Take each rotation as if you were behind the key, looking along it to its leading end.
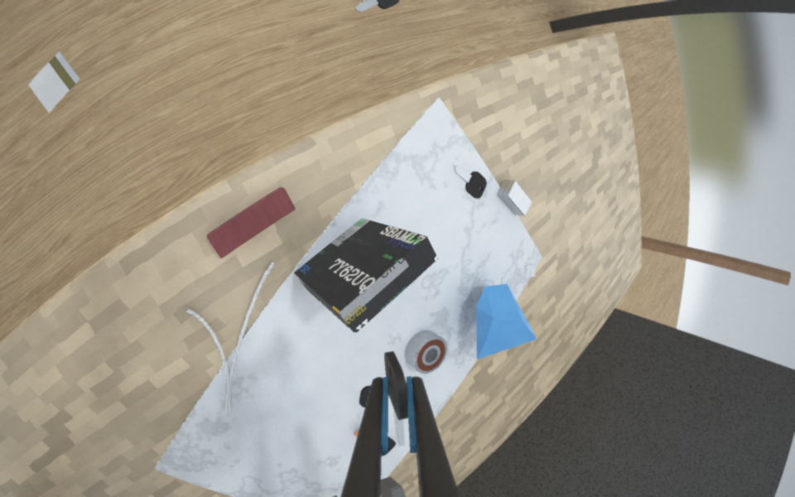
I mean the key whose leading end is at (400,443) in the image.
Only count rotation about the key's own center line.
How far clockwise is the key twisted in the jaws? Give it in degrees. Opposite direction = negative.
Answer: -13
